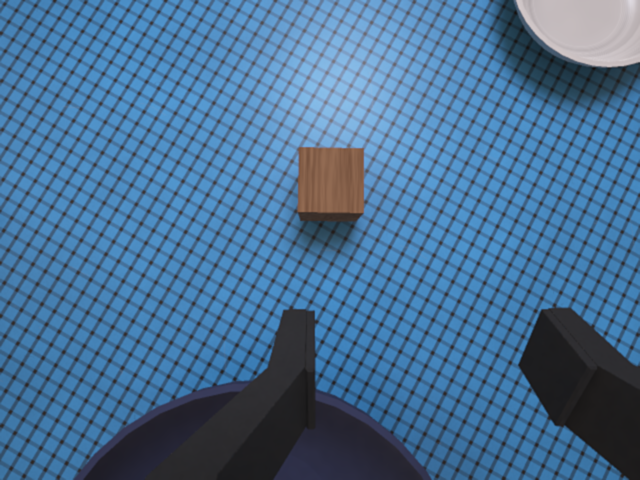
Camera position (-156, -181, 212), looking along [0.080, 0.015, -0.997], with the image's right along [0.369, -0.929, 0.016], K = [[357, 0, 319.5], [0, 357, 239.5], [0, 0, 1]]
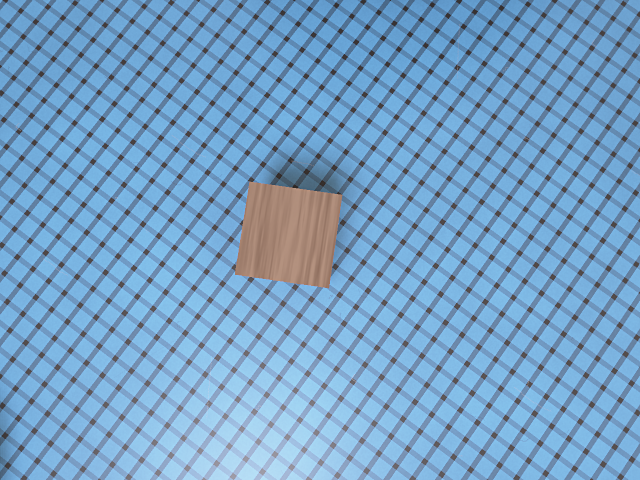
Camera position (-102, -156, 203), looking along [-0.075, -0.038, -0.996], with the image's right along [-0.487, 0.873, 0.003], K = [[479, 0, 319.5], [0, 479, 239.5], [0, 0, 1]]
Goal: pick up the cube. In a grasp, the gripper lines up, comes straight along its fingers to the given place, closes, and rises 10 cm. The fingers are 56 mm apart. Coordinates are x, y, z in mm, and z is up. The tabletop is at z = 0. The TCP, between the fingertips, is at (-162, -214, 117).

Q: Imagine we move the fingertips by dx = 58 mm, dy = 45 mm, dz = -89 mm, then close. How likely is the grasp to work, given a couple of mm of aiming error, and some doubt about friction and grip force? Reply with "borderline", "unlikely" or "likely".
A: likely

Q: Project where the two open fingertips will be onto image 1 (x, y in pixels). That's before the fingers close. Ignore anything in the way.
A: (276, 168) and (382, 168)

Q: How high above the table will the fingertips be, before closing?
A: 28 mm

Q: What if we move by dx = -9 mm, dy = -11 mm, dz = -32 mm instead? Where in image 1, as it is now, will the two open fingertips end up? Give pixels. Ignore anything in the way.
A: (334, 357) and (494, 355)

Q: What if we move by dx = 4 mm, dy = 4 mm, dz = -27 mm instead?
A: (308, 306) and (472, 305)

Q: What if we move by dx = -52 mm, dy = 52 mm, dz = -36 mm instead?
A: (123, 405) and (282, 403)

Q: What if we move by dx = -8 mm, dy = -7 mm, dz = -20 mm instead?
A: (326, 358) and (502, 357)
